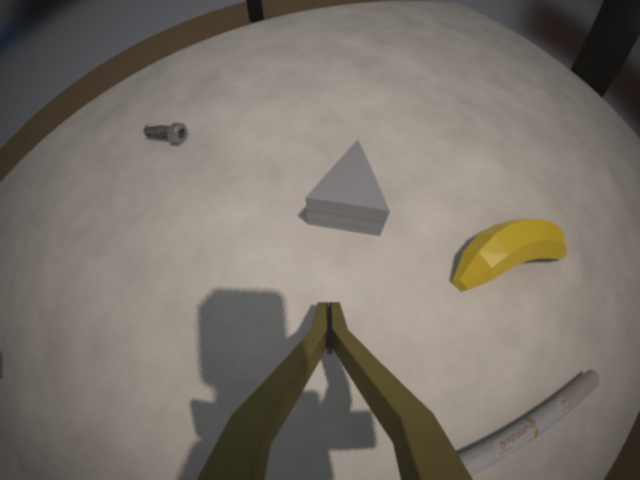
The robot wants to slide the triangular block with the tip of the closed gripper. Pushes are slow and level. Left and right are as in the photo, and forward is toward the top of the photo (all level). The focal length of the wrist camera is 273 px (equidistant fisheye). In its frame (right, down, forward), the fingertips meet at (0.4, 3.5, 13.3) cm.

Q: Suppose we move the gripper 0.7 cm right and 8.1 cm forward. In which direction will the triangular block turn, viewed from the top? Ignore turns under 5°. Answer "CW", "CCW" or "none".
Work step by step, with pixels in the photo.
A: The push goes from (328, 310) to (337, 181).
In the photo, it goes mostly up.
The center of mass is at (349, 194).
The push's line passes left of the center of mass.
Pushing up, left of the center of mass, turns it clockwise.
Answer: CW
